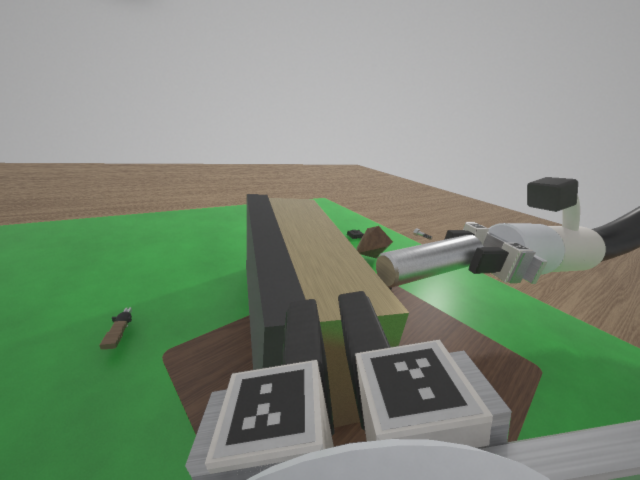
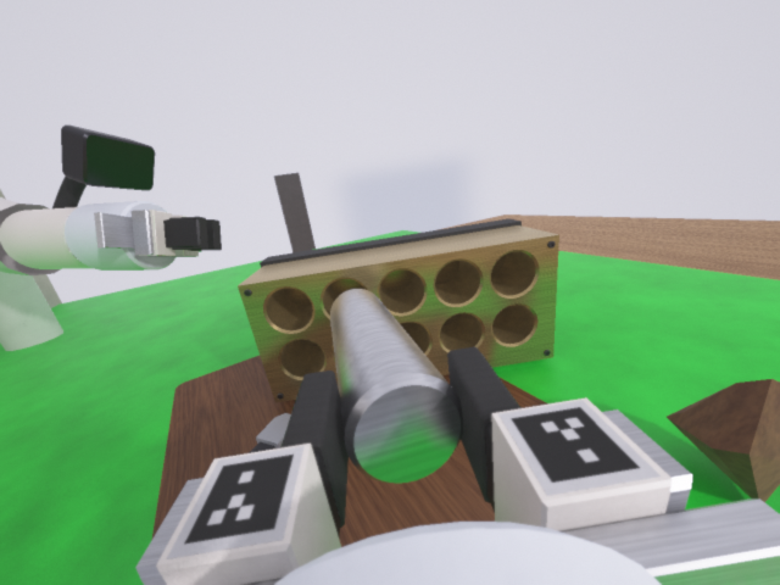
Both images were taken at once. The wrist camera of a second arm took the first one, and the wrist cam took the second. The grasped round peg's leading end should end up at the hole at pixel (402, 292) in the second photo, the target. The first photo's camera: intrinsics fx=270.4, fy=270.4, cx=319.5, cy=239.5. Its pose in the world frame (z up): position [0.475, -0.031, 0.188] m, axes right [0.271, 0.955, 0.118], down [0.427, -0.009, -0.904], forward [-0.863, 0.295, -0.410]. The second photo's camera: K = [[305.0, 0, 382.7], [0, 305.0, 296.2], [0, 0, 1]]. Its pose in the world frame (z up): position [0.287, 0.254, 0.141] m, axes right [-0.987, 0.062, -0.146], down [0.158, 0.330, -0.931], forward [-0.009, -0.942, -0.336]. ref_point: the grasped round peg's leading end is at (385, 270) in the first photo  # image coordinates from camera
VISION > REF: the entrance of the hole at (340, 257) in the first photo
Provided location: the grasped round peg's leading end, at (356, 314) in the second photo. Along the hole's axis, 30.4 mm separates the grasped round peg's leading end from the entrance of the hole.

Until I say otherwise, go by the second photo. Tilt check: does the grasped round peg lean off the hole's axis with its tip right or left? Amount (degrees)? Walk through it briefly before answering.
Tip at (356, 314)
50 mm back along its center line: (370, 346)
If it were straight, that would be at (354, 359)
The difference has a component of 18.4 px right
At about 2.39 px/mm, that's 18.4 / 2.39 = 7.7 mm
Its tail end leans asin(7.7 / 50) = 9° that way, so its tip points left
=> Left, 9 degrees
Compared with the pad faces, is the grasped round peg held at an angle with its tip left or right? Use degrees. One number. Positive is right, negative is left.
-9
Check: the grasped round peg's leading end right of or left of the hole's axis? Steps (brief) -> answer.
Tip at (356, 314), hole at (402, 292)
Gap along the axis ≈ 30.4 mm
Pushed straight in, it lands at (357, 296)
Its miss has a component of 44.5 px left
Scale that way ≈ 1.49 px/mm
Offset = 44.5 / 1.49 = 29.9 mm
=> Left
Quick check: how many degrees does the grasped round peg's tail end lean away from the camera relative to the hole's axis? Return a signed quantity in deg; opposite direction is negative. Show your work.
If it were straight, the grasped round peg would be seen about 23° from end-on
It's seen about 17° from end-on
Its tail end leans 23 - 17 = 6° towards the camera, so its tip points away from the camera
=> -6
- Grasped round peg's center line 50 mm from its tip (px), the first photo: (429, 259)
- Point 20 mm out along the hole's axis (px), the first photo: (359, 256)
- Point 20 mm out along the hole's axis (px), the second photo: (406, 303)
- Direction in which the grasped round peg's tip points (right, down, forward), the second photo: [-0.20, -0.22, 0.96]
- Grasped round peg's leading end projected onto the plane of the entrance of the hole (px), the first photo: (352, 272)
